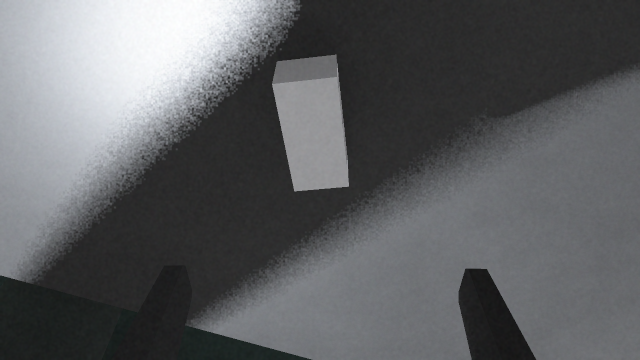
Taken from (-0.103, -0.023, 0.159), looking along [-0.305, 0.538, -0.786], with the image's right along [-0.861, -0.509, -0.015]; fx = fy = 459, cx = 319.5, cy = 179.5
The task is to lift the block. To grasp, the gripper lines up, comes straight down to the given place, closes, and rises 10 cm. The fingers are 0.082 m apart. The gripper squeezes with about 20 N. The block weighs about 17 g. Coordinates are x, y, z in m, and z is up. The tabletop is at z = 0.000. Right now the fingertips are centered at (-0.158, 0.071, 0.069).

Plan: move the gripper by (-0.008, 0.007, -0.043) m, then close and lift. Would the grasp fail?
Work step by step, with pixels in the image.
Open fingertips: (227, 207) and (440, 209)
Their height above the table: 0.026 m
Way in: clear.
Between the pads: nothing. They close 0.008 m short of it.
Answer: Yes.

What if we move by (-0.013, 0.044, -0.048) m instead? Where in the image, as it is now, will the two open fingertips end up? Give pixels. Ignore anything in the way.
(206, 257) and (391, 259)

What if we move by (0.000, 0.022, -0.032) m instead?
(188, 244) and (404, 246)

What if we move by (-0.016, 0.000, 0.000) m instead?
(237, 295) and (501, 298)

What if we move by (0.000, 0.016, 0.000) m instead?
(170, 306) and (426, 309)
